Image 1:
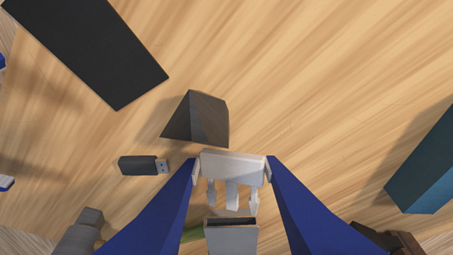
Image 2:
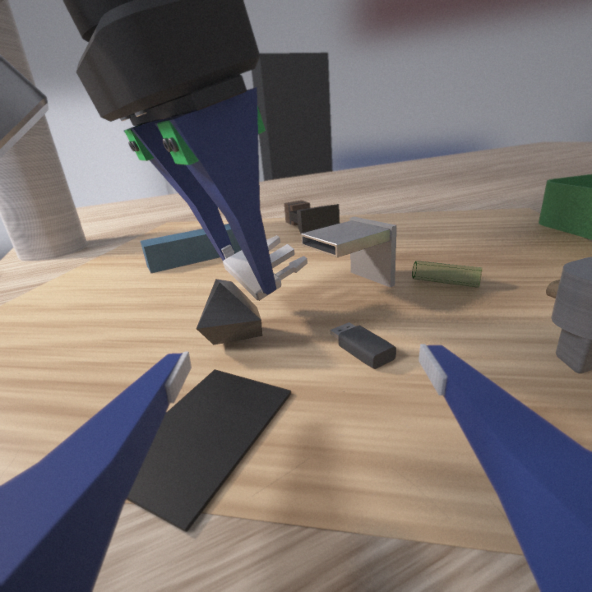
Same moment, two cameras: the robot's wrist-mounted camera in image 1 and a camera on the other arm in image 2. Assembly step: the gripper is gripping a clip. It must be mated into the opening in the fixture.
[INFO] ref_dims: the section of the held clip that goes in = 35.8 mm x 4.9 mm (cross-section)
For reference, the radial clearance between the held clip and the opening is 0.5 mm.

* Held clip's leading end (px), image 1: (232, 208)
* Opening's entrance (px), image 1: (230, 221)
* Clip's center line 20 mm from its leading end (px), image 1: (231, 183)
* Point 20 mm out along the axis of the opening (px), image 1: (229, 206)
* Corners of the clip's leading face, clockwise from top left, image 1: (211, 200), (257, 210), (255, 216), (208, 205)
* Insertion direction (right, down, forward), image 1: [0.05, 0.80, 0.59]
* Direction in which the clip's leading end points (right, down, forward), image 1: [0.04, 0.93, 0.36]
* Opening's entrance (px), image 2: (318, 245)
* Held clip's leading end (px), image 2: (291, 249)
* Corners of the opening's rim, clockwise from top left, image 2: (302, 236), (335, 246), (335, 255), (302, 244)
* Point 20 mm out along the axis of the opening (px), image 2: (293, 252)
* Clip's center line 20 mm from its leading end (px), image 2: (267, 263)
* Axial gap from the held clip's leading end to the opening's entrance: 20.3 mm
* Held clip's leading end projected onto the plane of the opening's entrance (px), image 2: (316, 242)
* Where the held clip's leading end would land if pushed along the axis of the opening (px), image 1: (233, 224)
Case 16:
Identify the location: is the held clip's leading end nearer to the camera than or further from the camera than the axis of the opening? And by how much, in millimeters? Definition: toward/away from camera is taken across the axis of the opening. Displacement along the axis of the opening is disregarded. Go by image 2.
Further, 1.0 mm
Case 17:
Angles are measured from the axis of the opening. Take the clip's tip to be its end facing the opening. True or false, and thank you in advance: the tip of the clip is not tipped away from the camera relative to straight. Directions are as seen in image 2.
True
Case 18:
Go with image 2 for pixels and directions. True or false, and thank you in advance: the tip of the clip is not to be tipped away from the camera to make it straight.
False
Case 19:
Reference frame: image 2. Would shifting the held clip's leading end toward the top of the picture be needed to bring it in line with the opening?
No
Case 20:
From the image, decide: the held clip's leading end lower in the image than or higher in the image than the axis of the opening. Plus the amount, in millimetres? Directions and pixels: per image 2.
Higher, 2.4 mm
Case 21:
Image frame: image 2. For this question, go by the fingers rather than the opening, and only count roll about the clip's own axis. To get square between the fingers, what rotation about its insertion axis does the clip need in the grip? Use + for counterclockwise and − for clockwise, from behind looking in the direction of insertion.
19°
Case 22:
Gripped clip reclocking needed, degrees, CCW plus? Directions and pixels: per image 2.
+19°
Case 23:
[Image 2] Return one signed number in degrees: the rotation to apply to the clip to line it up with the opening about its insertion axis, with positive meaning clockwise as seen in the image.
-19
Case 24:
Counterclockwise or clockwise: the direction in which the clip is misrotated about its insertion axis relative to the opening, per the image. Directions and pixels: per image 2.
clockwise
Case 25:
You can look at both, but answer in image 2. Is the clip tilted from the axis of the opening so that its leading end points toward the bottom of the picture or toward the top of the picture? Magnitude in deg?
Up, 14°
